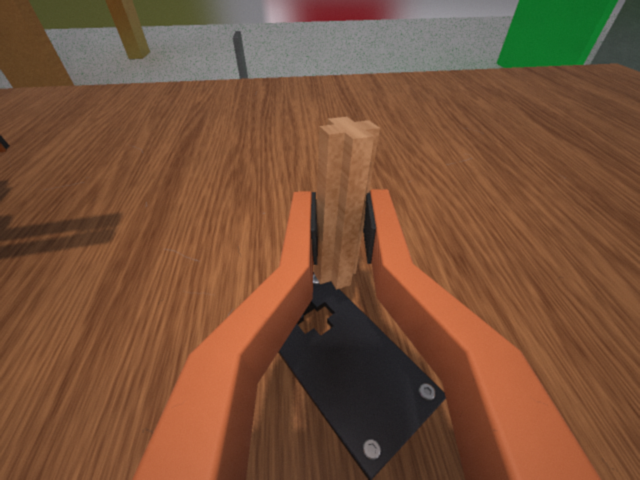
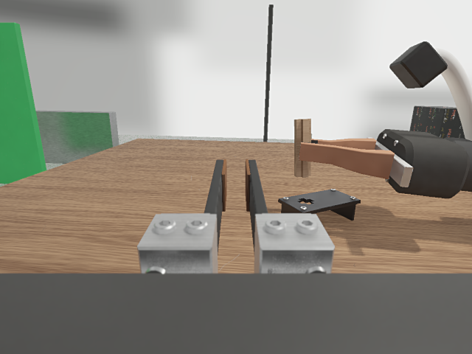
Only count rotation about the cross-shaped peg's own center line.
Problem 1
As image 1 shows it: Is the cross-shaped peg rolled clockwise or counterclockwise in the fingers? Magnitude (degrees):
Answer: Counterclockwise, 24°
